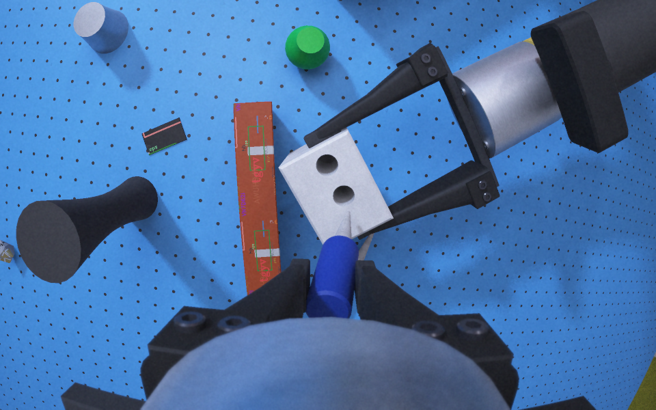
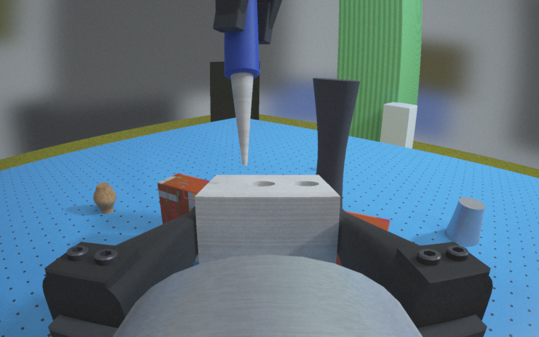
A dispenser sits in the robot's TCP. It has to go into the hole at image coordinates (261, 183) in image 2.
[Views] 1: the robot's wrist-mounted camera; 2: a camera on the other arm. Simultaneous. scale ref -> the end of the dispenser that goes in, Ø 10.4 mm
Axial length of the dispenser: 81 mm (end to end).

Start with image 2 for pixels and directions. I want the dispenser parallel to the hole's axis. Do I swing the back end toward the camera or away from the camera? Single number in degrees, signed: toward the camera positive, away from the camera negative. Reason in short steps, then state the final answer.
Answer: If it were straight, the dispenser would be seen about 82° from end-on
It's seen about 92° from end-on
Its back end leans 92 - 82 = 10° away from the camera, so its tip points toward the camera
=> 10
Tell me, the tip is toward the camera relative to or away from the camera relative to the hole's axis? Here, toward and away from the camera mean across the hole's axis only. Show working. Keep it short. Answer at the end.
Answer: Image 2: tip at (244, 165), hole at (261, 183)
Image 1: tip at (348, 212), hole at (343, 195)
Let g be the gap along the axis, d the offset away from image 2's camera, and s the offset to the right in image 2
s ≈ -7.2 mm
In image 2 it looks 7.9 mm out along the axis: 0.98 g + 0.19 d + 0.01 s = 7.9
In image 1 it looks 1.3 mm across the axis (right is positive): -0.92 d - 0.4 s = 1.3
Solving: g = 7.8 mm, d = 1.7 mm
=> Away
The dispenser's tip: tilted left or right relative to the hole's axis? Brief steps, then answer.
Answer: Tip at (244, 165)
50 mm back along its center line: (241, 56)
If it were straight, that would be at (244, 51)
The difference has a component of 3.8 px left
At about 2.23 px/mm, that's 3.8 / 2.23 = 1.7 mm
Its back end leans asin(1.7 / 50) = 2° that way, so its tip points right
=> Right
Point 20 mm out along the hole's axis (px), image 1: (345, 206)
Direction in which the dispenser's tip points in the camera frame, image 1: [0.14, -0.37, 0.92]
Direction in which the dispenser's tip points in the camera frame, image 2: [0.04, 1.00, -0.04]
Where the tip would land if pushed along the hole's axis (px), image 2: (245, 183)
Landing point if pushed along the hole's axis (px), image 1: (347, 208)
